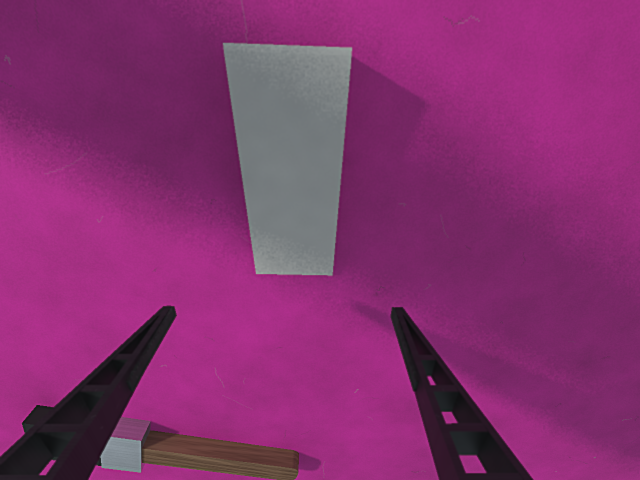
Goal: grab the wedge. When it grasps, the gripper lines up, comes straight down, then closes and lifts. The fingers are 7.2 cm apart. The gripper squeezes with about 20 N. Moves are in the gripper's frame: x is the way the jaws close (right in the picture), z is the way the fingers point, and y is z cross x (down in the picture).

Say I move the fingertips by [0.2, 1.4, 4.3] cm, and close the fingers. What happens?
A finger catches its edge, and pushes it aside.

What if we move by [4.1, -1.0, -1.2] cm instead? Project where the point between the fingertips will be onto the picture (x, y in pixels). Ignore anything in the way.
[422, 310]

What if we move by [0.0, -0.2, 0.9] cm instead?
[286, 290]
